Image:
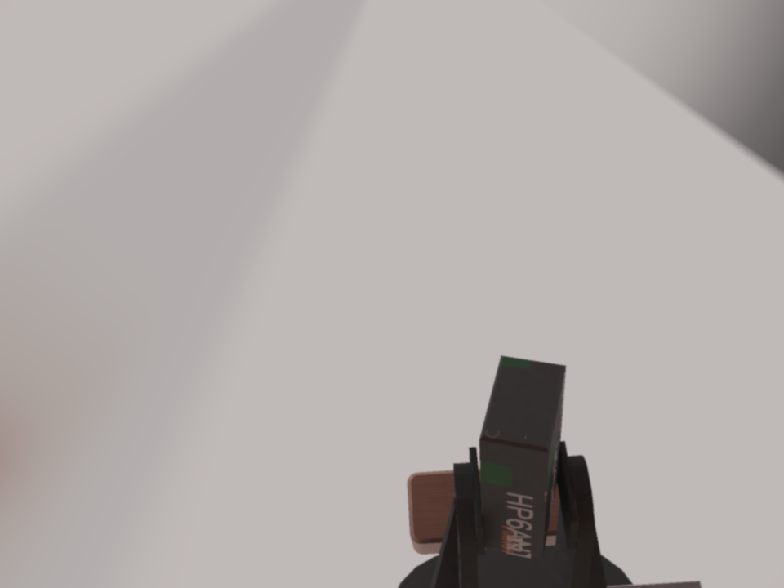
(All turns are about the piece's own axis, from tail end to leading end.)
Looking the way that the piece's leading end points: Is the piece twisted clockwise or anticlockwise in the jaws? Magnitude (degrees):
17° anticlockwise
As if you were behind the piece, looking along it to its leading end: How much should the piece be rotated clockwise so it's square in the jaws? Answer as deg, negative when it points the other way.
17
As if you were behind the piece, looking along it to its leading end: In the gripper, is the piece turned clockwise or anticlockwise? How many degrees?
17° anticlockwise
